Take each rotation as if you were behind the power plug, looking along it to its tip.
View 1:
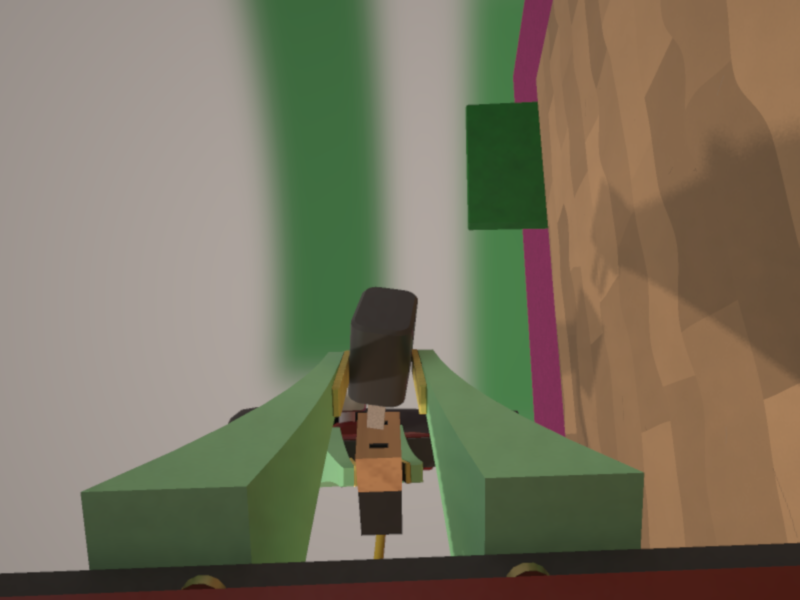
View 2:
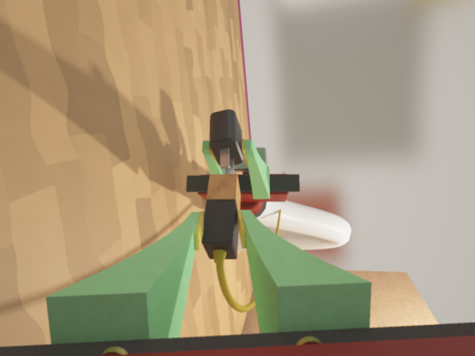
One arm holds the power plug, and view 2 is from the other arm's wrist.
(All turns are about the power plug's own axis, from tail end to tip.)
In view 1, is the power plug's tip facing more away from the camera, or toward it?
Away
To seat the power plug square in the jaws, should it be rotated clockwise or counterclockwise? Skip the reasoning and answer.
Counterclockwise
